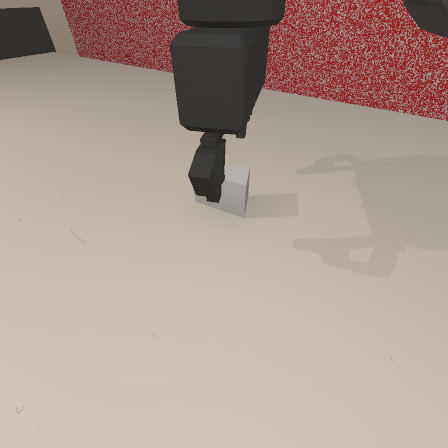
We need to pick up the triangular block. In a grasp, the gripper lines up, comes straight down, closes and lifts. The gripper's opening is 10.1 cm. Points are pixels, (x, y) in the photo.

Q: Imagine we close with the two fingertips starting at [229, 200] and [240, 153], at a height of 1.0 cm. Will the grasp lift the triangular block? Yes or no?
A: No
